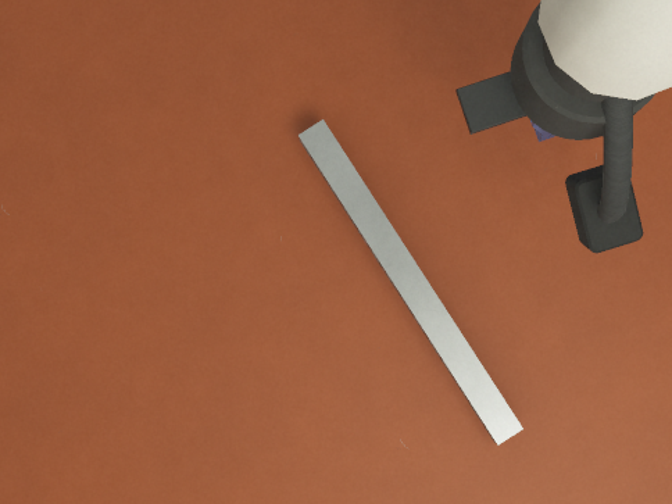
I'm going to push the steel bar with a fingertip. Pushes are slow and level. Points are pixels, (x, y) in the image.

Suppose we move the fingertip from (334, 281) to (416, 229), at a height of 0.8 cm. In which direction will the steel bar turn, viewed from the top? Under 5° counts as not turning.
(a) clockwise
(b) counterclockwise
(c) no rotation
a
